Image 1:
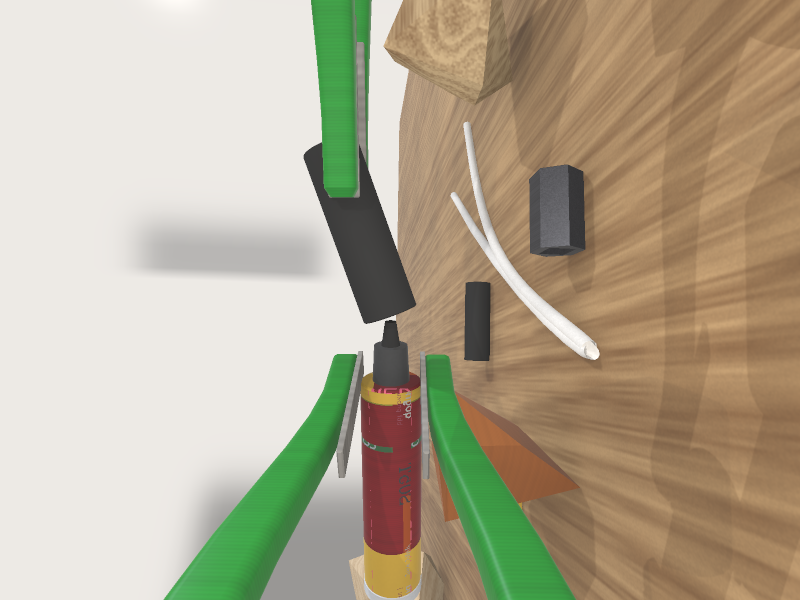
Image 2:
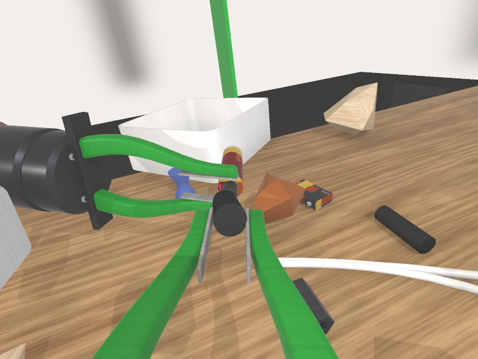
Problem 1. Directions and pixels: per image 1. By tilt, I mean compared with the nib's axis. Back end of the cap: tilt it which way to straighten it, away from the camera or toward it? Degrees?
Toward the camera, 8°

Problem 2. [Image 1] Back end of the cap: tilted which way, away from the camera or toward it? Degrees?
Away from the camera, 8°

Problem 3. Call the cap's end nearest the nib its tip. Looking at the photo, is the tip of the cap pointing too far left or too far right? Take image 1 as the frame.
It's pointing too far right.

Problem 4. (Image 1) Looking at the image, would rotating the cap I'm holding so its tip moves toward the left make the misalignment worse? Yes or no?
No

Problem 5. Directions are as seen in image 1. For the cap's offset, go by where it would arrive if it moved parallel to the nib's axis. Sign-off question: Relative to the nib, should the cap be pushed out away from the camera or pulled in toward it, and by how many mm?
Out away from the camera, 2.8 mm

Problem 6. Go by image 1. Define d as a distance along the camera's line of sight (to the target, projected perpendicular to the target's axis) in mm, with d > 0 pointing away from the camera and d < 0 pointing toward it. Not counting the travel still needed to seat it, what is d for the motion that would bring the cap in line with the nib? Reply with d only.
2.8

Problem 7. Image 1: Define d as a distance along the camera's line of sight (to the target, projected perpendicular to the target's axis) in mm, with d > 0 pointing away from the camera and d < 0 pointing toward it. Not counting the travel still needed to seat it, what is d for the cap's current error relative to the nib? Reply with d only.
-2.8
